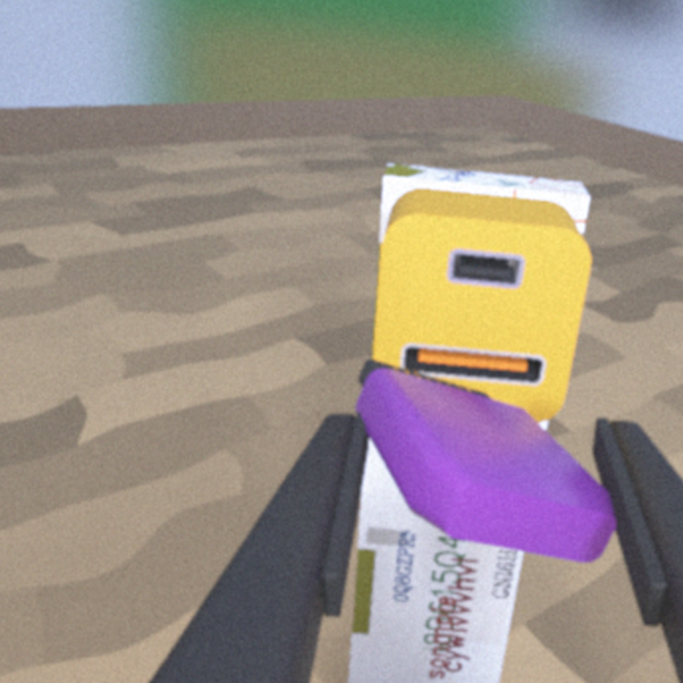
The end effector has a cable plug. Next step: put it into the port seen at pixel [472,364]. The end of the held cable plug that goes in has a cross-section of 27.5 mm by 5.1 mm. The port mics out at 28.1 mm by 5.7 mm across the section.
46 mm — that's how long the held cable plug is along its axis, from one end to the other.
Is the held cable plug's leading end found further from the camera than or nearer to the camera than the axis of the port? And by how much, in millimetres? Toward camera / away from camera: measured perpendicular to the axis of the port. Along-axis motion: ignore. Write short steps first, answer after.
Tip at (424, 387), port at (472, 364)
Gap along the axis ≈ 8.3 mm
Pushed straight in, it lands at (425, 366)
Its miss has a component of 1.9 px further from the camera
Scale that way ≈ 4.32 px/mm
Offset = 1.9 / 4.32 = 0.4 mm
Answer: 0.4 mm further
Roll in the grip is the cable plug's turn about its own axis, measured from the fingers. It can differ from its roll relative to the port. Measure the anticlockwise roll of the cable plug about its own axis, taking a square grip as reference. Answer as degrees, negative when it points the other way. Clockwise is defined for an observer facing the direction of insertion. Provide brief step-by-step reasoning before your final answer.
Across its tip, its midline runs from (419, 399) to (429, 375)
Square in the fingers, that would run from (424, 399) to (424, 375)
So it's rolled about 24° clockwise
Answer: -24
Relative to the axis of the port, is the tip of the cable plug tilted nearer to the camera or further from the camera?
Further
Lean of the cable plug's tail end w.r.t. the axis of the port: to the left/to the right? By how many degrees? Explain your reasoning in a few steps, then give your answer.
Tip at (424, 387)
30 mm back along its center line: (487, 466)
If it were straight, that would be at (418, 486)
The difference has a component of 69.2 px to the right
At about 6.39 px/mm, that's 69.2 / 6.39 = 10.8 mm
Its tail end leans asin(10.8 / 30) = 21° that way, so its tip points to the left
Answer: 21° right
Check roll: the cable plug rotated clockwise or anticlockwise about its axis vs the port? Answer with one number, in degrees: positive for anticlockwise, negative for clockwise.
-20
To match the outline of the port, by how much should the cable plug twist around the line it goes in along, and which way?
Anticlockwise, 20°.
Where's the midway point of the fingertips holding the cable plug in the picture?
(481, 431)
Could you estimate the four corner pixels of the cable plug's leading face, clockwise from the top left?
(366, 356), (488, 392), (477, 415), (355, 381)
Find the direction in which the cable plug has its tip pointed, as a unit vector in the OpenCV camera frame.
[-0.35, -0.31, 0.89]
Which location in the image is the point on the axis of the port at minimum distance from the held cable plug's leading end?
(474, 385)
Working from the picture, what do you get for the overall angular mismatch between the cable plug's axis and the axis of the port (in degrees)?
22
